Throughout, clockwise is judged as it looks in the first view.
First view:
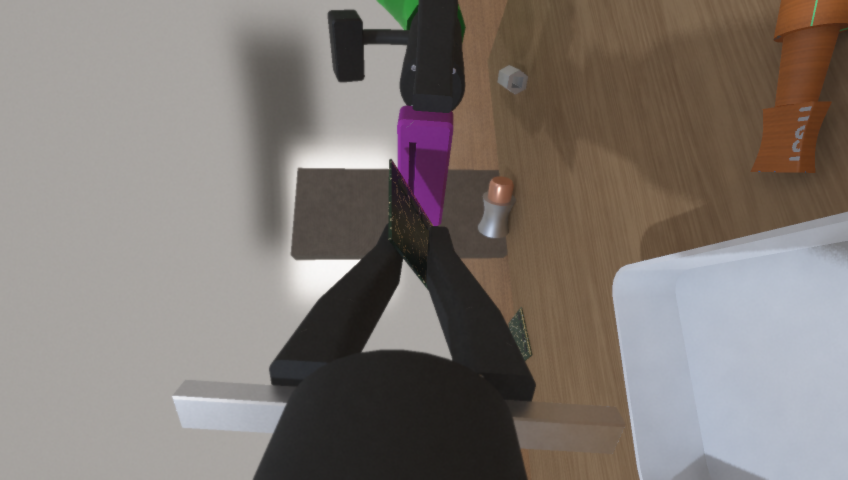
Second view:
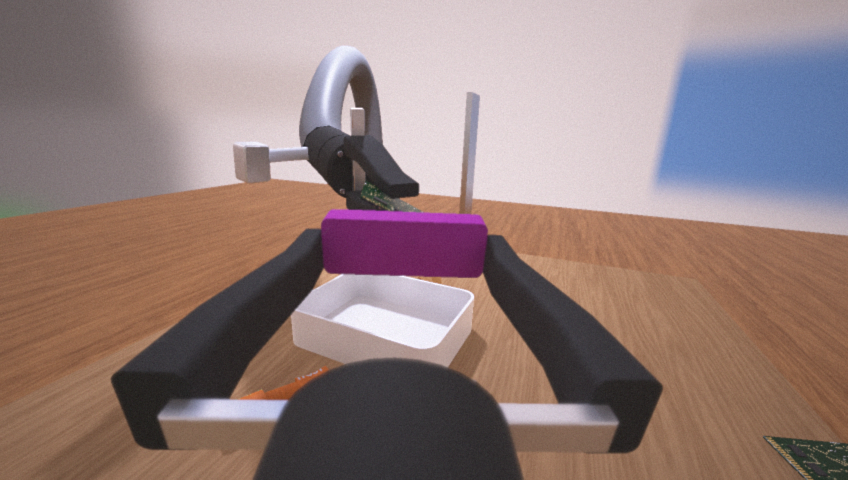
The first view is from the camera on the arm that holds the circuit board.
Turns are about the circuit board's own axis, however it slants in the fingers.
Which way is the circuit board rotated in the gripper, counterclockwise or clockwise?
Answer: Counterclockwise
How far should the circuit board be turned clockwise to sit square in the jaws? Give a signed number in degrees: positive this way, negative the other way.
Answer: +28
